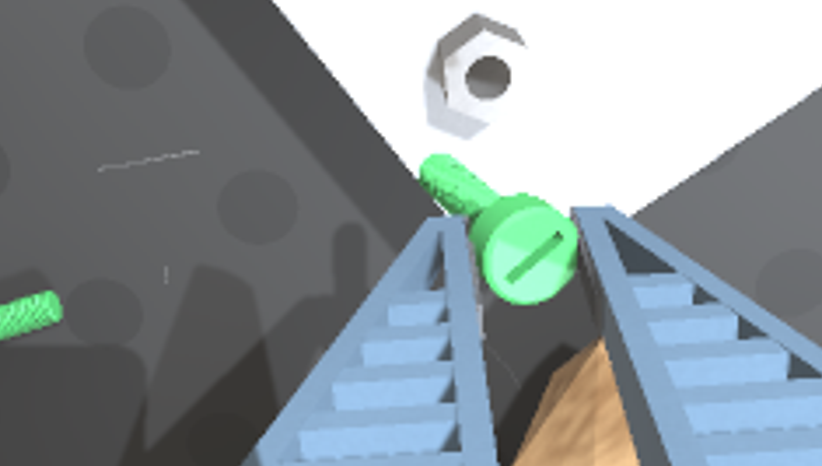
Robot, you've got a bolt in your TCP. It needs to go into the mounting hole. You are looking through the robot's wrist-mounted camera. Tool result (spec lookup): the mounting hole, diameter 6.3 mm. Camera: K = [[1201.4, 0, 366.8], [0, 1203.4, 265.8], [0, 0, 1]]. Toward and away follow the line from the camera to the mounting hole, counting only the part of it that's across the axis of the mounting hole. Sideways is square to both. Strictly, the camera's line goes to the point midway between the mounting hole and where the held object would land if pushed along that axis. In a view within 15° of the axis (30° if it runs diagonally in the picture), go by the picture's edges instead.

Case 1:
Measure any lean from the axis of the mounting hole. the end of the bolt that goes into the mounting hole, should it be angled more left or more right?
right
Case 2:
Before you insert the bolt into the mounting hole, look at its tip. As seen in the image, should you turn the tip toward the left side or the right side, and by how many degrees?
The right side, 14 degrees
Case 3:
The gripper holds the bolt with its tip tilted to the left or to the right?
The tip is tilted to the left.
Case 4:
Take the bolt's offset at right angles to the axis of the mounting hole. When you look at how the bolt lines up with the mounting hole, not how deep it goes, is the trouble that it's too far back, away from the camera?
Yes
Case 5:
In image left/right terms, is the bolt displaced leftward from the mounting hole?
Yes
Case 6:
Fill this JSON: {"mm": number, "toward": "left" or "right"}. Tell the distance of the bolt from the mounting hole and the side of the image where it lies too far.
{"mm": 10.7, "toward": "left"}
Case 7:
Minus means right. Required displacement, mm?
-10.7 mm
